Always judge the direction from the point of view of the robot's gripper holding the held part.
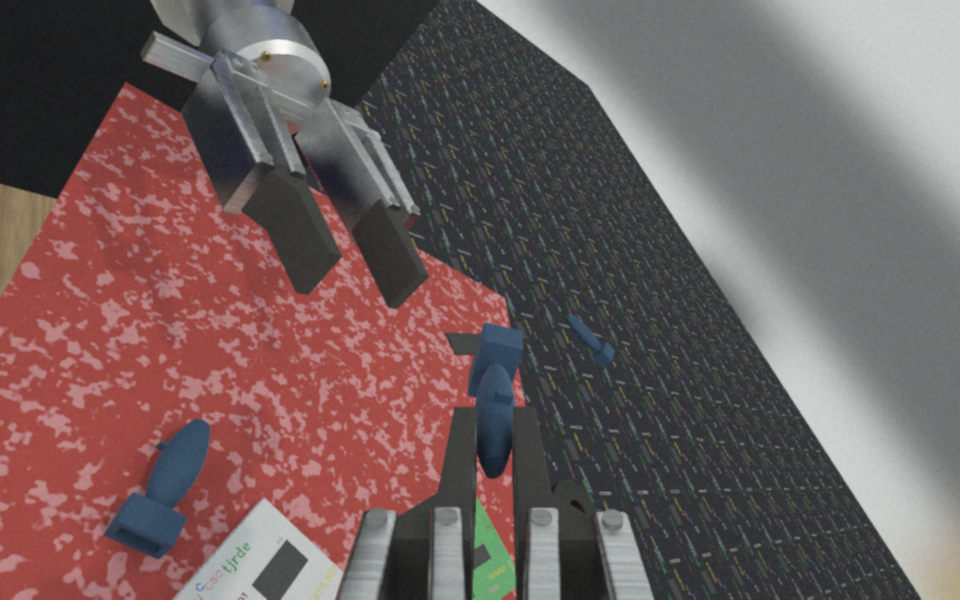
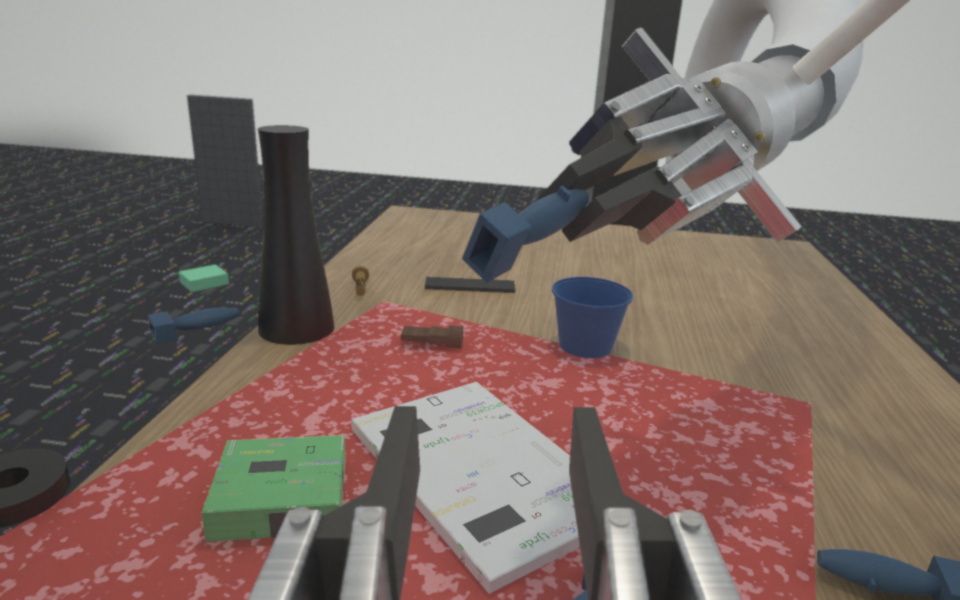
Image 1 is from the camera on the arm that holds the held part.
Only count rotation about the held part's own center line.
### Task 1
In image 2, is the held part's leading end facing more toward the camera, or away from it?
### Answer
Toward
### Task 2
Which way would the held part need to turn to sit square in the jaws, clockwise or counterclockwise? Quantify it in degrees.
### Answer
Counterclockwise, 15.0°
